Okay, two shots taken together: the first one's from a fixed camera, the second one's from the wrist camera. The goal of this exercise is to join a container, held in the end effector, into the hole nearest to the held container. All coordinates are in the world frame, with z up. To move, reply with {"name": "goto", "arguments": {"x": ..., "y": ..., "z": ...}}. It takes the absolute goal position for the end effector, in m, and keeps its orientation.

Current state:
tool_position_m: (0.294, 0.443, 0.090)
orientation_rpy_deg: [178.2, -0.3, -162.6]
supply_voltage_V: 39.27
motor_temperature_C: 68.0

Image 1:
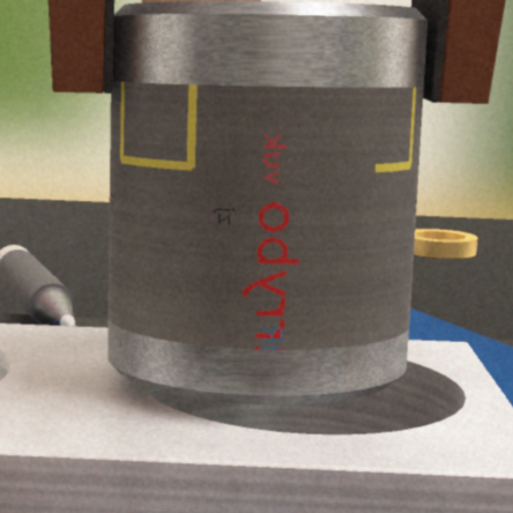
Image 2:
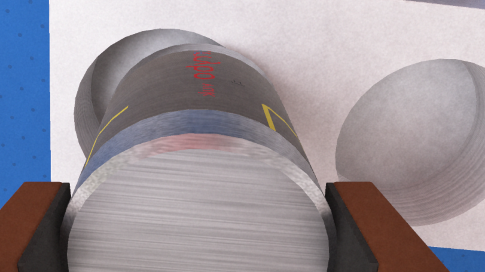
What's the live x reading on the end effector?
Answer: 0.294
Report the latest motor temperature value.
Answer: 68.0 C
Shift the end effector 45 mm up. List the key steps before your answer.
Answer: Now at (0.294, 0.443, 0.090)
Move by (0.000, 0.000, 0.045)
x: 0.294 + 0.000 = 0.294
y: 0.443 + 0.000 = 0.443
z: 0.090 + 0.045 = 0.135
Answer: {"name": "goto", "arguments": {"x": 0.294, "y": 0.443, "z": 0.135}}
